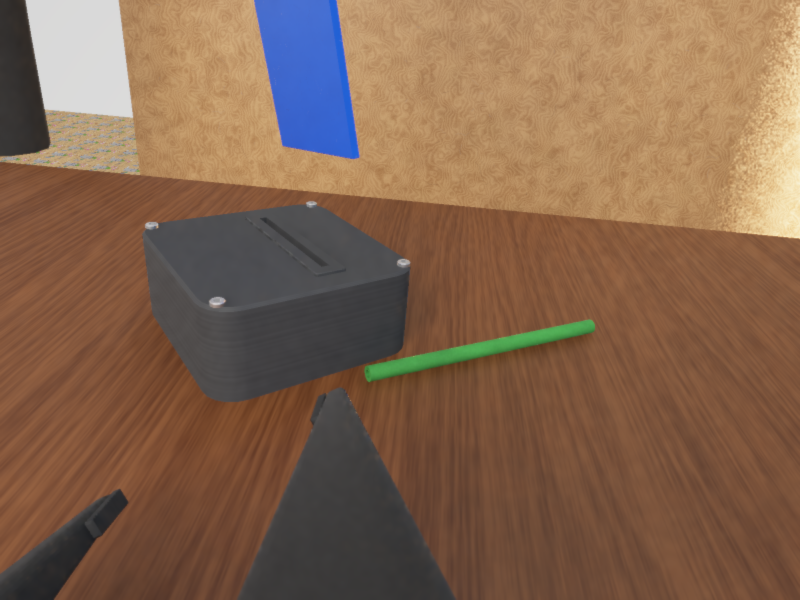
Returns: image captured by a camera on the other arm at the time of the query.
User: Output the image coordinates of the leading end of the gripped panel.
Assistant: (317, 151)
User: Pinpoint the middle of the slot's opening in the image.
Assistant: (291, 239)
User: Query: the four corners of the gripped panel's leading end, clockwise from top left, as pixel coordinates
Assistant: (282, 146), (288, 145), (359, 157), (352, 159)
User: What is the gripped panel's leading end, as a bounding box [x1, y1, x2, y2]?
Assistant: [282, 145, 359, 159]
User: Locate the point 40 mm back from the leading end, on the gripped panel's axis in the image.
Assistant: (295, 28)
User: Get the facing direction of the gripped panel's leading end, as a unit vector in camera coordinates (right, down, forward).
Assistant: [0.12, 0.91, 0.40]
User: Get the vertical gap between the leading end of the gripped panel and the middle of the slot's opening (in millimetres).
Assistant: 41.1 mm
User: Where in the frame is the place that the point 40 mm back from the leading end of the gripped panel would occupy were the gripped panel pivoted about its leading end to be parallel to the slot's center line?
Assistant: (318, 28)
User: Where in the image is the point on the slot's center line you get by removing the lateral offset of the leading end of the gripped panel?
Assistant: (290, 138)
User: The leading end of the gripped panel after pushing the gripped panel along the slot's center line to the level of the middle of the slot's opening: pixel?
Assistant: (315, 258)
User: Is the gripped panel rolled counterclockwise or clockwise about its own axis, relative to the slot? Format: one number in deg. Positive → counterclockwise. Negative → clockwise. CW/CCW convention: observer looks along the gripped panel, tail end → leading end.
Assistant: -1
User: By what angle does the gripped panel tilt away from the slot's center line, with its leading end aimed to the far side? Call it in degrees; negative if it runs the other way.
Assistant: -5
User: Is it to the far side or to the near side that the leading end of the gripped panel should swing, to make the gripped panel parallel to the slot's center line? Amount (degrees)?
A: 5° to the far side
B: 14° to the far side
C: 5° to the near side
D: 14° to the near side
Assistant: A
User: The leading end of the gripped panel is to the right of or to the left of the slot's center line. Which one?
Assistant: Right
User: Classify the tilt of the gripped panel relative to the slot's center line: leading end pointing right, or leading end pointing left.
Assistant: Right
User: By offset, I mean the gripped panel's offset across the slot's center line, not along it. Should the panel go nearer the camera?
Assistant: No
